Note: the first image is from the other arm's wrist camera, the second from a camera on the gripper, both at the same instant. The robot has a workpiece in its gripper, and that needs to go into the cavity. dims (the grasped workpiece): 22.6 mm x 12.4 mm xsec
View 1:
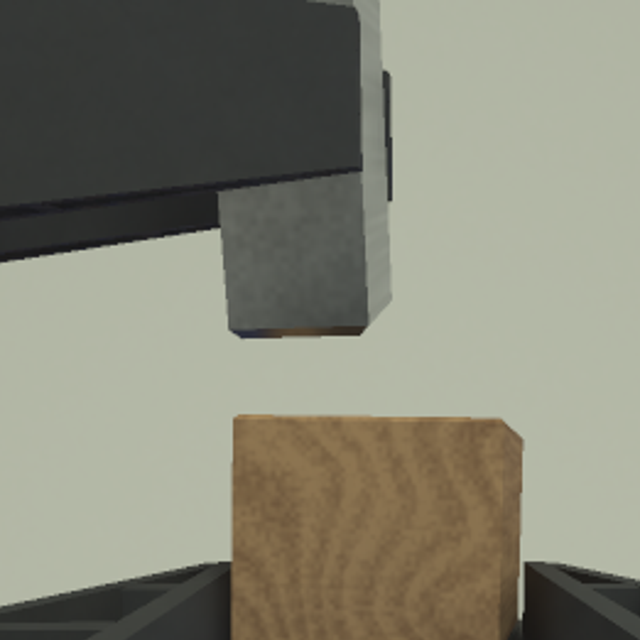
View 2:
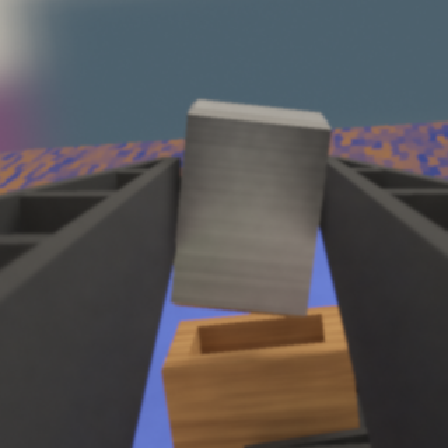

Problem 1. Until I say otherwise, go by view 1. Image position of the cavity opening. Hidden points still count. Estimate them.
(394, 426)
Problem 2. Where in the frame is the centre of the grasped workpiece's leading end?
(317, 323)
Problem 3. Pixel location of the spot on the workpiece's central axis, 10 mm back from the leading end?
(310, 213)
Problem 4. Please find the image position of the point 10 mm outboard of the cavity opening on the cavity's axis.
(396, 317)
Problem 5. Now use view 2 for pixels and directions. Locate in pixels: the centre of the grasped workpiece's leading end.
(238, 300)
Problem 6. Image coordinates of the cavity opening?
(257, 333)
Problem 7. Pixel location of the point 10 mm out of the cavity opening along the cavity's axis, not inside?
(251, 282)
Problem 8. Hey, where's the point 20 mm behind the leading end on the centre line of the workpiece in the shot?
(251, 188)
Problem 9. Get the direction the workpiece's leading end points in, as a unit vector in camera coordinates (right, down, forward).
[-0.11, 0.97, 0.23]
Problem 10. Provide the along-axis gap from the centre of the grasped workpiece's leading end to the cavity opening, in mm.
10
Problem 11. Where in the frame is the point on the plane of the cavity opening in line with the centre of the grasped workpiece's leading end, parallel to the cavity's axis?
(245, 352)
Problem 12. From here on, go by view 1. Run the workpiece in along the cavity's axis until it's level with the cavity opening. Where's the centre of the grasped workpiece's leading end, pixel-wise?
(316, 426)
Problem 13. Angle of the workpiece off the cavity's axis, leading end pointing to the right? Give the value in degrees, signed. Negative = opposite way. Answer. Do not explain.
4
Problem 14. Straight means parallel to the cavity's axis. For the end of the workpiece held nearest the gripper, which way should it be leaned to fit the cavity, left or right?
right
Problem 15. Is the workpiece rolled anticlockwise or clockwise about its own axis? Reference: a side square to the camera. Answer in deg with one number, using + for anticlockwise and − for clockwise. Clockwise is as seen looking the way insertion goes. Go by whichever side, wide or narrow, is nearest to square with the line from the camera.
-8
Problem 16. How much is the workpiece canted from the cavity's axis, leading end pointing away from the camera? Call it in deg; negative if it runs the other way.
13
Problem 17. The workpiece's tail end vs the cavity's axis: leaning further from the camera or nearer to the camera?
nearer
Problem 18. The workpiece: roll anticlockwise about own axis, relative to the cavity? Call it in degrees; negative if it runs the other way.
3
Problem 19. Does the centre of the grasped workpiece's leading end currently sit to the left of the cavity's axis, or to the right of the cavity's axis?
left
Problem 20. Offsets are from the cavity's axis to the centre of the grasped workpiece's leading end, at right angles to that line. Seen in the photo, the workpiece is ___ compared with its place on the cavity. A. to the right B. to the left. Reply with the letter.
B
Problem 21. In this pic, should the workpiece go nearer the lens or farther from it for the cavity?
Nearer
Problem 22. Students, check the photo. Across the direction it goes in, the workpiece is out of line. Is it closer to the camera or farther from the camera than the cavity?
Farther
